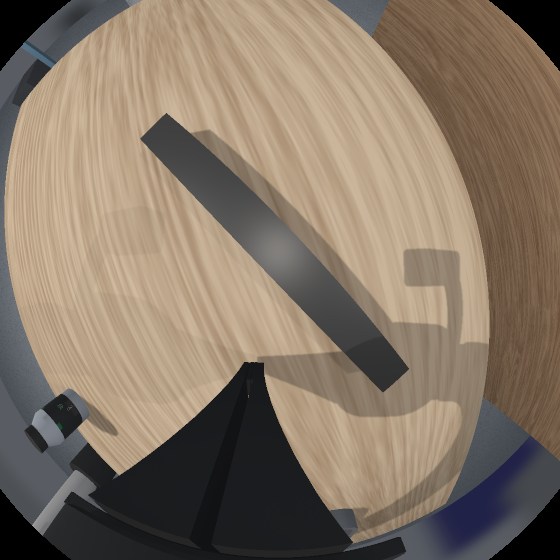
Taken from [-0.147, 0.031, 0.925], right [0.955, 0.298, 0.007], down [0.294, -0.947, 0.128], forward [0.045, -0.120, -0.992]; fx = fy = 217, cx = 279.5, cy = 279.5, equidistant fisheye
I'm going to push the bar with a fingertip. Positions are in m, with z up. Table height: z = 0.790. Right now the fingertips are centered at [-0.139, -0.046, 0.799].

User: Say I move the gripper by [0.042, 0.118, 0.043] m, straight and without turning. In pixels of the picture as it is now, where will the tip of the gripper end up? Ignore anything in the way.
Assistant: [413, 200]

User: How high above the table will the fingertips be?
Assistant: 0.052 m

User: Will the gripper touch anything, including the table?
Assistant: Yes
